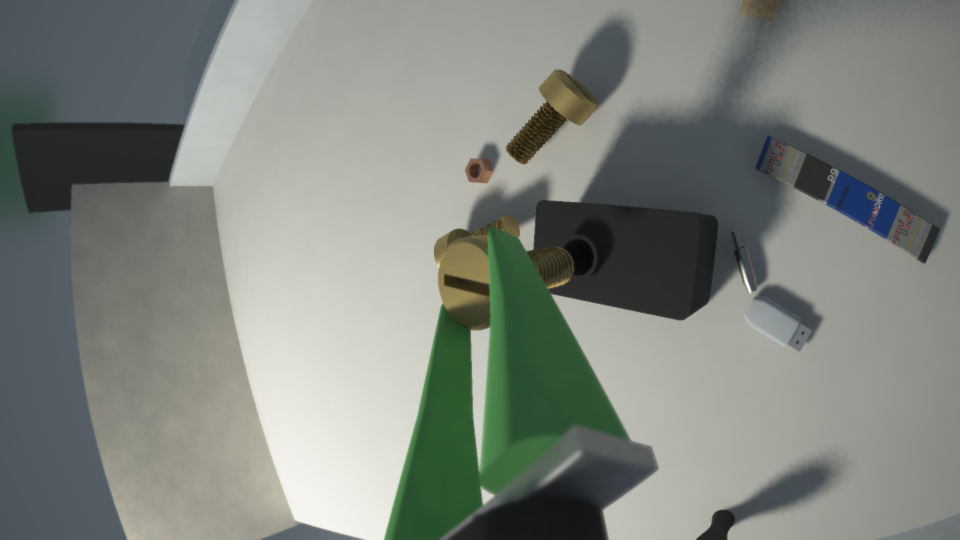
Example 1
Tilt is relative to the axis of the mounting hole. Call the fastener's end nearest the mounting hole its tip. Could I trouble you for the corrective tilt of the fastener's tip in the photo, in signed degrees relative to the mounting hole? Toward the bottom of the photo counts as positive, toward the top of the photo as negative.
+2°
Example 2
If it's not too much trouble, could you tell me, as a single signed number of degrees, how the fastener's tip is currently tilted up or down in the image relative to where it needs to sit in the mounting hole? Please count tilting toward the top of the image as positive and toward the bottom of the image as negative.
+2°
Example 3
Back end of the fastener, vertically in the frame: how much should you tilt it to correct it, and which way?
2°, up
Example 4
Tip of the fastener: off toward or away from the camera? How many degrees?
Toward, 2°
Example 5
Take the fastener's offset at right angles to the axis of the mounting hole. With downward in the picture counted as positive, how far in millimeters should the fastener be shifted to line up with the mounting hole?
-3.3 mm
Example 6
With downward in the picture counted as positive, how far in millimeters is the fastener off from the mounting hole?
+3.3 mm
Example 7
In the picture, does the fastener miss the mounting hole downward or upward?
It misses downward in the picture.
